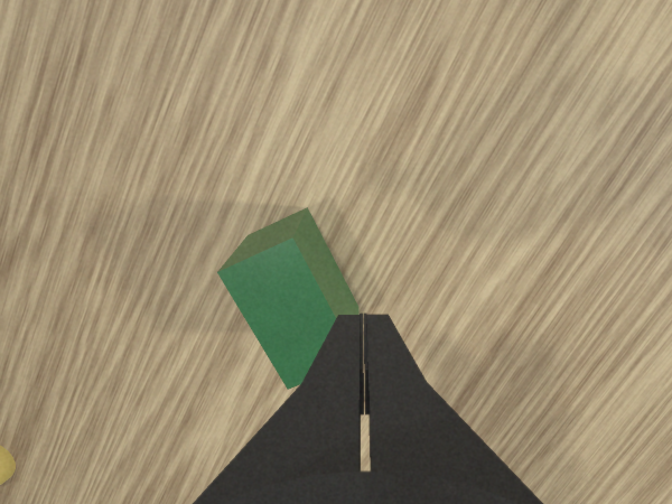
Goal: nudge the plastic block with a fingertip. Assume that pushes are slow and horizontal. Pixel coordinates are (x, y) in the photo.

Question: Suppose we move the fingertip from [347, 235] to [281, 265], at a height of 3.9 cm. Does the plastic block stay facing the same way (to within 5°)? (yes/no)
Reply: no
